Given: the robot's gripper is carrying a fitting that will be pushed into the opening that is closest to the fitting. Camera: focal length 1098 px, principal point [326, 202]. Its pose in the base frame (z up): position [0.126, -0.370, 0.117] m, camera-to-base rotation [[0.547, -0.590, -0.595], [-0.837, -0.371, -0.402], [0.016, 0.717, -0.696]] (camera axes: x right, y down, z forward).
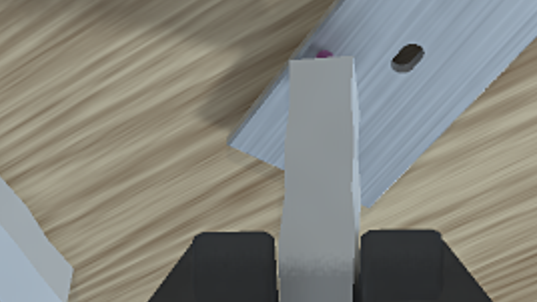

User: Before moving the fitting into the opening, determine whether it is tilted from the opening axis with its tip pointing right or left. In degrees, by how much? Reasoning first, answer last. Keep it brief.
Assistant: Tip at [325, 63]
30 mm back along its center line: [322, 231]
If it were straight, that would be at [329, 234]
The difference has a component of 7.1 px left
At about 9.08 px/mm, that's 7.1 / 9.08 = 0.8 mm
Its tail end leans asin(0.8 / 30) = 2° that way, so its tip points right
So: 2° right

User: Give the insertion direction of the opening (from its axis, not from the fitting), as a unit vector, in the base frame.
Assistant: [0.00, 0.00, -1.00]

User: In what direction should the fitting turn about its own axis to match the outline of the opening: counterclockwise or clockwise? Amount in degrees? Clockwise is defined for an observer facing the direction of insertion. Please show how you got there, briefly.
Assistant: Across its tip, its midline runs from [315, 64] to [335, 62]
Matched to the opening, that would run from [317, 59] to [333, 68]
So it's rolled about 39° counterclockwise
So: 39° clockwise

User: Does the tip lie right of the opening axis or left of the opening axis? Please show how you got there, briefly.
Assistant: Tip at [325, 63], opening at [407, 58]
Gap along the axis ≈ 0.4 mm
Pushed straight in, it lands at [325, 61]
Its miss has a component of 81.9 px left
Scale that way ≈ 7.73 px/mm
Offset = 81.9 / 7.73 = 10.6 mm
So: left

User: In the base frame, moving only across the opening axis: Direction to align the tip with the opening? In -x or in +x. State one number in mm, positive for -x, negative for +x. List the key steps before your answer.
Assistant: Move right ≈ 10.6 mm, along [0.61, -0.79, 0.00]
Move away from the camera ≈ 0.5 mm, along [-0.79, -0.61, 0.00]
x: 10.6 × 0.61 + 0.5 × -0.79 = 6.1 mm
So: -6.1

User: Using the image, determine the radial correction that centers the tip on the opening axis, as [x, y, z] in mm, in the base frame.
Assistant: [6.1, -8.7, 0.0]
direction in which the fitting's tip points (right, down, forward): [0.01, -0.70, 0.71]
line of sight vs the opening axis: 39°
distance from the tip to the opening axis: 10.6 mm
